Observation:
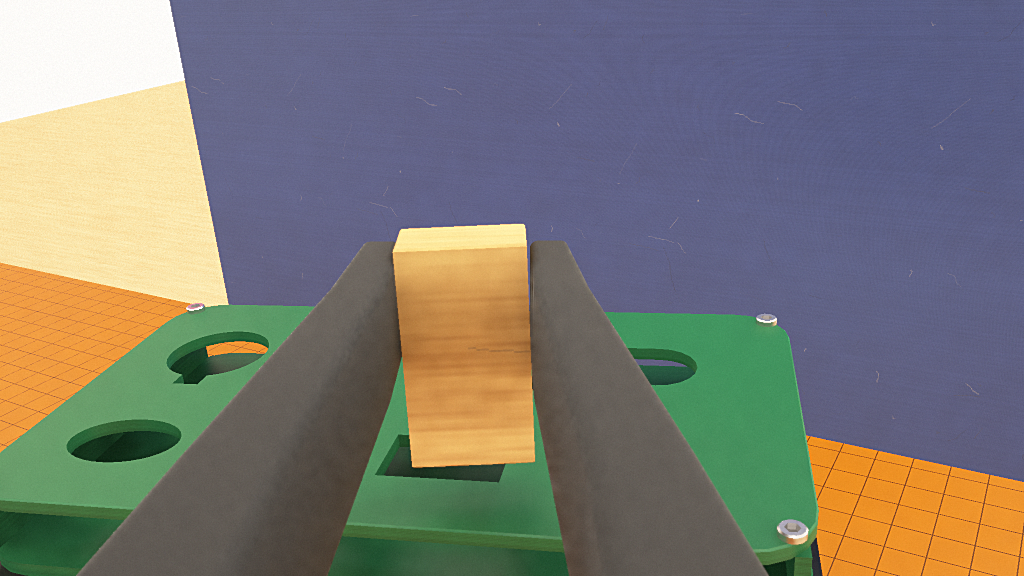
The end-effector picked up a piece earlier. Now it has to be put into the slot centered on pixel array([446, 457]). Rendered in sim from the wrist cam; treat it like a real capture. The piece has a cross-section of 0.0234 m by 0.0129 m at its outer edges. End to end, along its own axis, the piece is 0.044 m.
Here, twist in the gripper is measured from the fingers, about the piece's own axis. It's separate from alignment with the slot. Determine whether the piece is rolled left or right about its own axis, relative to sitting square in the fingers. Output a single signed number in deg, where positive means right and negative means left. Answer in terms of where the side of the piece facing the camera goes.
0
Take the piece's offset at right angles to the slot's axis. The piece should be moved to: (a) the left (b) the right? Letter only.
a
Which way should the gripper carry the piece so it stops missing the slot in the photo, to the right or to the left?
It should carry it to the left.
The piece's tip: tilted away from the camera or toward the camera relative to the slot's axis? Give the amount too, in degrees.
1° toward
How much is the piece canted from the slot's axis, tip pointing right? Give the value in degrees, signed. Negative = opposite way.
-1
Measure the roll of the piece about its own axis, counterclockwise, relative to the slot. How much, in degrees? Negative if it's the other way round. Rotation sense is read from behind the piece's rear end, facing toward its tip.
+12
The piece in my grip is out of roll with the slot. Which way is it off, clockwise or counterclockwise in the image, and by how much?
Counterclockwise, by 12°.
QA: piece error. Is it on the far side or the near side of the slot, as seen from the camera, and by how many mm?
Near side, 15.2 mm
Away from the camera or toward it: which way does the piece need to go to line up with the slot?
away
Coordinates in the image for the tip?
(474, 448)
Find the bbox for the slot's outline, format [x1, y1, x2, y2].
[374, 434, 514, 482]
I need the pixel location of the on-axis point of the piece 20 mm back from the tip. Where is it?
(468, 356)
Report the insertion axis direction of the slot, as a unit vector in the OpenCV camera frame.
[0.07, 0.92, 0.38]
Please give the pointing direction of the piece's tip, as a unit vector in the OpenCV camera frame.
[0.04, 0.94, 0.35]
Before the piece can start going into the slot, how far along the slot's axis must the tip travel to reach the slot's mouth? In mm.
10.6 mm
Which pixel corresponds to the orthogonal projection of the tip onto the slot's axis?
(441, 414)
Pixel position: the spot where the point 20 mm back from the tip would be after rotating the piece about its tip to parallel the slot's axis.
(466, 358)
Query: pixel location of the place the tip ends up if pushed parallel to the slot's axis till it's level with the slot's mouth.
(478, 494)
